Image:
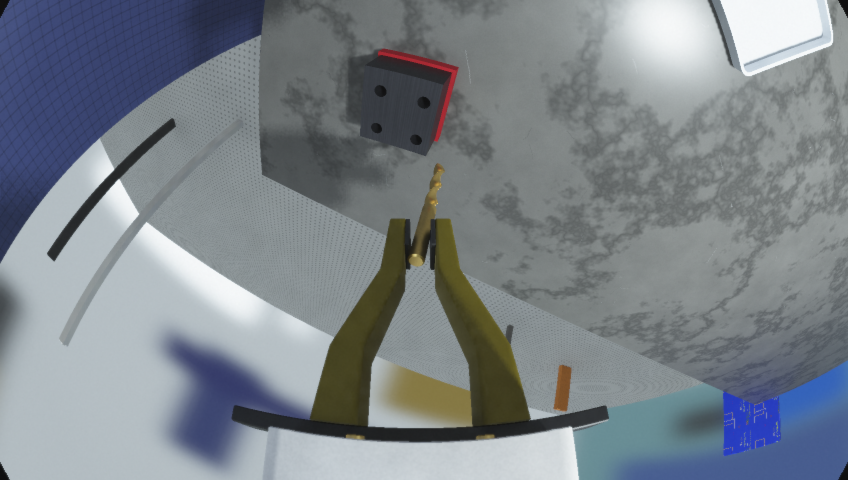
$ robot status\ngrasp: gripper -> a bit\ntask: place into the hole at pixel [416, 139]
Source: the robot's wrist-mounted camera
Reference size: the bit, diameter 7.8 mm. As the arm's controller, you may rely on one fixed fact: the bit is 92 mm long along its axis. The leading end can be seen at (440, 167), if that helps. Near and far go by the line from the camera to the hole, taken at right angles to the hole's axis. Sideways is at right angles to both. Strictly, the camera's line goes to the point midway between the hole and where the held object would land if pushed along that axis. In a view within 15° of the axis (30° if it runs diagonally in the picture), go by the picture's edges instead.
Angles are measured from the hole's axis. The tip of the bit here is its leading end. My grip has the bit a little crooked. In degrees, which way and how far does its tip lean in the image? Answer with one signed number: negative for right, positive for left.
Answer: 3°
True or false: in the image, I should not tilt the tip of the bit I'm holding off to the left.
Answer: True
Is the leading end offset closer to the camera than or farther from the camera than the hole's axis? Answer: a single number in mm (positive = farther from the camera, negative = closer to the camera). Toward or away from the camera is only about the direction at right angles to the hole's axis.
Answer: 6.3
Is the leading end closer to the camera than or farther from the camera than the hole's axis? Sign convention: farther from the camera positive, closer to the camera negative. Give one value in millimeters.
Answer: 6.3
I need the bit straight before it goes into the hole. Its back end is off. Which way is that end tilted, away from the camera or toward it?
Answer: Toward the camera.
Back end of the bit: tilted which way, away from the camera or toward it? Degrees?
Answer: Toward the camera, 12°
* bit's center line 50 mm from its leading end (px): (429, 207)
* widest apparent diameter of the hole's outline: 12 px
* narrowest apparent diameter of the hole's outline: 10 px
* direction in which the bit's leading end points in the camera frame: [0.16, -0.65, 0.75]
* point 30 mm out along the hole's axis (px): (401, 164)
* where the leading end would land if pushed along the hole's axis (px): (442, 161)
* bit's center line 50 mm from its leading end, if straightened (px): (418, 217)
